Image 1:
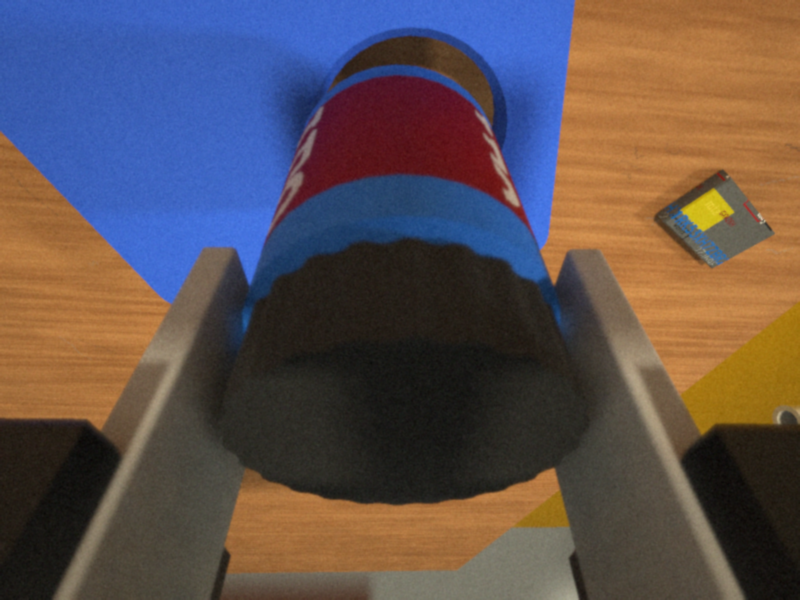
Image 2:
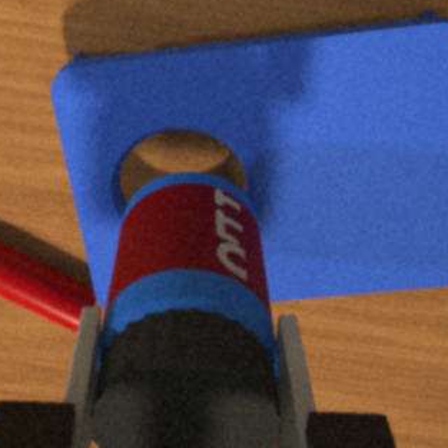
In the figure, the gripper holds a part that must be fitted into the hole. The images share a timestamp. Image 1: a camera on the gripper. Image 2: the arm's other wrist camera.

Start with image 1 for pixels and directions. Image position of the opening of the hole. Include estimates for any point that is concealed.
x=409, y=139
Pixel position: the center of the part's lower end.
x=397, y=167
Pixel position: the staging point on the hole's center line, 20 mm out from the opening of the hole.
x=413, y=186
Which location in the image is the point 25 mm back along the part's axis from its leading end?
x=399, y=240
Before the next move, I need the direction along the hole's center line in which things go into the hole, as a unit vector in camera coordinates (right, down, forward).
[-0.02, -0.75, 0.66]
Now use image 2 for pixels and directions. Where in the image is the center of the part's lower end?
x=190, y=225
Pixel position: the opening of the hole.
x=182, y=191
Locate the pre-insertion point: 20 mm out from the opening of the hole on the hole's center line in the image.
x=179, y=230
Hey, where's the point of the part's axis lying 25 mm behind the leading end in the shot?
x=188, y=290
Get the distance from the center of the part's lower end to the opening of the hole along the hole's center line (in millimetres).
15
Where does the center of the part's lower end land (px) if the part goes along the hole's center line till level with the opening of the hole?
x=191, y=196
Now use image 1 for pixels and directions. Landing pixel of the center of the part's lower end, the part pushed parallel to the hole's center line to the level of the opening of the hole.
x=396, y=132
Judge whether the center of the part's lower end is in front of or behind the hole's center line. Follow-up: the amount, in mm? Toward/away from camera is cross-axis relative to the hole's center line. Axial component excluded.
2 mm in front
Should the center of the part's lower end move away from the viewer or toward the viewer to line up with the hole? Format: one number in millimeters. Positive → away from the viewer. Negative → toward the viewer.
+2
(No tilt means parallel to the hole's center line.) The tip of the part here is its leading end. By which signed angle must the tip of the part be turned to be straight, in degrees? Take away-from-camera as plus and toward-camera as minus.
-3°
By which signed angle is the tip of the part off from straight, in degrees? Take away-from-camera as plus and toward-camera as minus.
+3°
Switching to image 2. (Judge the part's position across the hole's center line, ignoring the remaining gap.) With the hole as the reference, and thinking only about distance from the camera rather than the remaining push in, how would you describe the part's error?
Further from the camera than the target
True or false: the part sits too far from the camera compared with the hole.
True
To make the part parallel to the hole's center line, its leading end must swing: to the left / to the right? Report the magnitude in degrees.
0 degrees
